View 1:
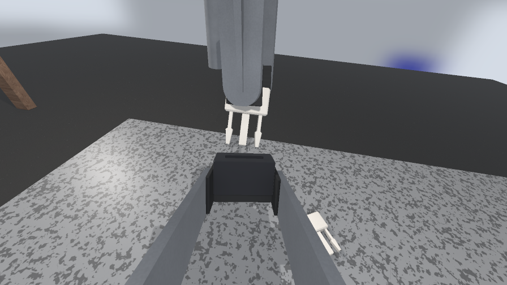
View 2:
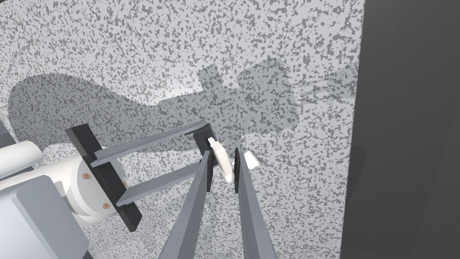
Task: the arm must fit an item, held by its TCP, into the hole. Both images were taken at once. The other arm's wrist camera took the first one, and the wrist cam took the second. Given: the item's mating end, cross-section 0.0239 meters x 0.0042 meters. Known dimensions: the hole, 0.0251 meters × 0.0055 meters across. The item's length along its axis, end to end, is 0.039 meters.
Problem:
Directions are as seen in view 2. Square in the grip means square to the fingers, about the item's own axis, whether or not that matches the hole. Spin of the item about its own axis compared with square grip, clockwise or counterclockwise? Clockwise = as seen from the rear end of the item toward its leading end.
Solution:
Counterclockwise
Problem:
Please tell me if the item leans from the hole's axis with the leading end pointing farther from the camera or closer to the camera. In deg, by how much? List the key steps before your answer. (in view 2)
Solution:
Leading end at (214, 147)
30 mm back along its center line: (223, 161)
If it were straight, that would be at (216, 161)
The difference has a component of 0.9 px farther from the camera
At about 1.23 px/mm, that's 0.9 / 1.23 = 0.7 mm
Its rear end leans asin(0.7 / 30) = 1° that way, so its leading end points closer to the camera
=> 1° closer
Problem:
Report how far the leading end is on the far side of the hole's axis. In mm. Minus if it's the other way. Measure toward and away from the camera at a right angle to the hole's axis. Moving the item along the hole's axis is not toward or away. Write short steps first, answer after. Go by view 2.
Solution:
View 2: leading end at (214, 147), hole at (209, 149)
View 1: leading end at (242, 145), hole at (244, 157)
Let g be the gap along the axis, d the offset away from view 2's camera, and s the offset to the right in view 2
s ≈ 4.8 mm
In view 2 it looks -1.0 mm out along the axis: 0.35 g + 0.94 d - 0.04 s = -1.0
In view 1 it looks 7.8 mm out along the axis: 0.95 g - 0.09 d + 0.31 s = 7.8
Solving: g = 6.3 mm, d = -3.2 mm
=> -3.2
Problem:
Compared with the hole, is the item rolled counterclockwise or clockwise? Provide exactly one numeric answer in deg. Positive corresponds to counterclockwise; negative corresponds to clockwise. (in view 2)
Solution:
0
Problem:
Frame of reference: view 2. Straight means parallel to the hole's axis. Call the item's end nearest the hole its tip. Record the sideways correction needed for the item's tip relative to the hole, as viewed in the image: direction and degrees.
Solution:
Right, 10°
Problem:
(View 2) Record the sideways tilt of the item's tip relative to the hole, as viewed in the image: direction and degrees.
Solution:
Left, 10°
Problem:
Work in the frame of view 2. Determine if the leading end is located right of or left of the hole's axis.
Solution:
Right
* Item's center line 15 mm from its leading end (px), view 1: (244, 122)
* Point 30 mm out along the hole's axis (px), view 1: (246, 109)
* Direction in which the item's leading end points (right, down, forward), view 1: [-0.12, 0.99, 0.07]
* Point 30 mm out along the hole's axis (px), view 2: (209, 162)
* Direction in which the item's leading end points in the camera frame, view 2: [-0.32, -0.24, 0.92]
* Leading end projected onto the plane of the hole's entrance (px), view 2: (213, 145)
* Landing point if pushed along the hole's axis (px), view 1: (241, 154)
